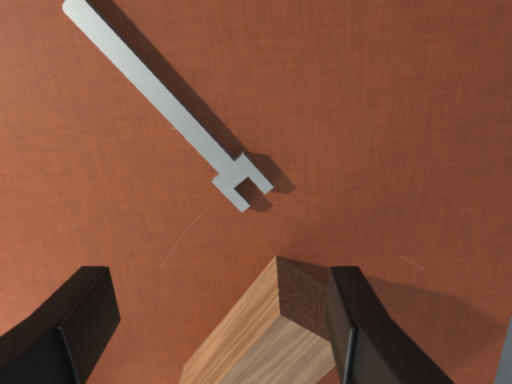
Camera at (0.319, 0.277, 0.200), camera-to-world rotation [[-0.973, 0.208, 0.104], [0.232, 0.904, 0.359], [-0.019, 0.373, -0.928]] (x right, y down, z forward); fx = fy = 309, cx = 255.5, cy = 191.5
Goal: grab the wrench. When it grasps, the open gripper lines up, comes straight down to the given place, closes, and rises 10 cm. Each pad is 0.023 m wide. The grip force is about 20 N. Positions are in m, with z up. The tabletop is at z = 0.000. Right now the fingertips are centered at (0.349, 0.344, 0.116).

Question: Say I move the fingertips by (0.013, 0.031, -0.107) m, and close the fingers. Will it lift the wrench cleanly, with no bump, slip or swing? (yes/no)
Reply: no

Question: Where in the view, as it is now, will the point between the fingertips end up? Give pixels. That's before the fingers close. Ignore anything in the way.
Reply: (234, 228)

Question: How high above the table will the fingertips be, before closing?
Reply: 0.009 m

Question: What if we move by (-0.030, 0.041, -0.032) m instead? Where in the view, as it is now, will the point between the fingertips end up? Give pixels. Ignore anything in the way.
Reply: (313, 305)

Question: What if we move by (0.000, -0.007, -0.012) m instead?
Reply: (219, 258)
